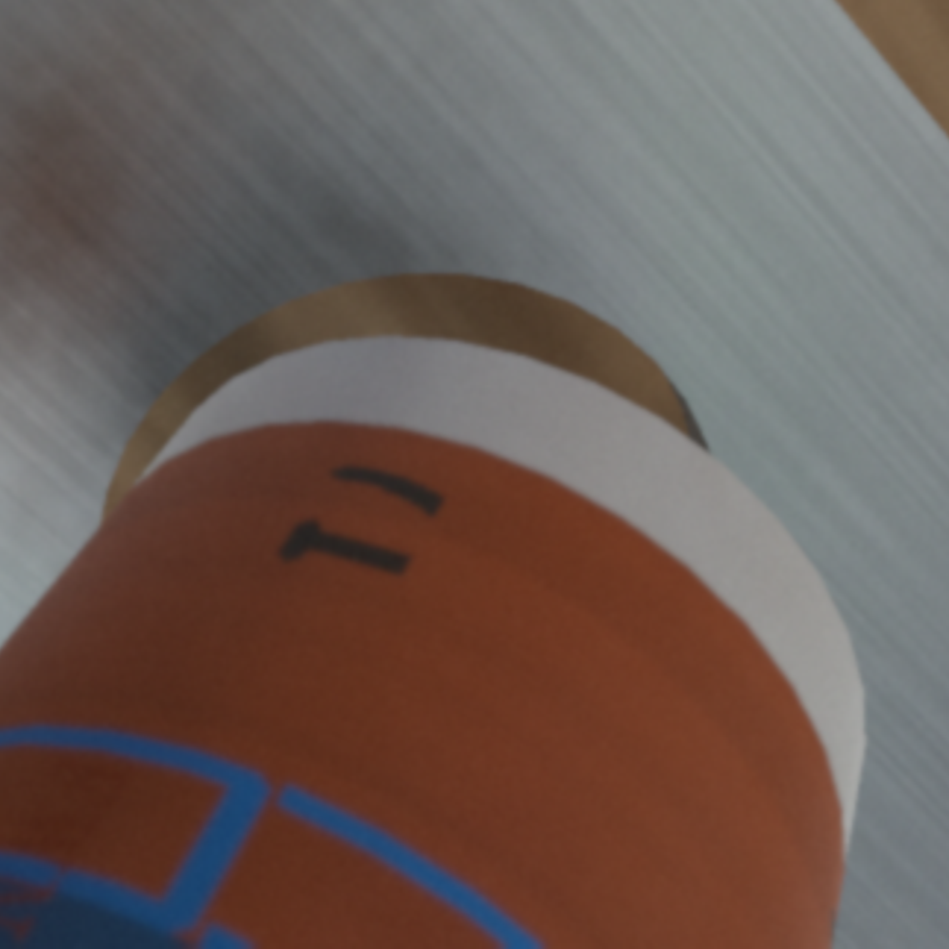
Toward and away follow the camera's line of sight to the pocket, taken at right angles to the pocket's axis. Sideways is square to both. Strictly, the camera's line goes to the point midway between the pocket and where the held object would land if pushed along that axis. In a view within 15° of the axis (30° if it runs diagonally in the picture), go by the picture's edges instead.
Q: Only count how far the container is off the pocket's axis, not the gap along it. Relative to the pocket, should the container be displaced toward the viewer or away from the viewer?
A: Away from the viewer

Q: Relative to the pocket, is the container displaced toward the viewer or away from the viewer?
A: Toward the viewer

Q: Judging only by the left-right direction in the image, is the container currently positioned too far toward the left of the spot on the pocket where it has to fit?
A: No

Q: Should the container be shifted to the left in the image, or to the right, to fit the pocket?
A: It should be shifted to the left.

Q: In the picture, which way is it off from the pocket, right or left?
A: right

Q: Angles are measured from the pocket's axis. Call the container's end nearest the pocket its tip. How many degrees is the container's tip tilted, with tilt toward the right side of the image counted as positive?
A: 31°

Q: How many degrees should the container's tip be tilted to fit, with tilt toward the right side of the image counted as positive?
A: -31°
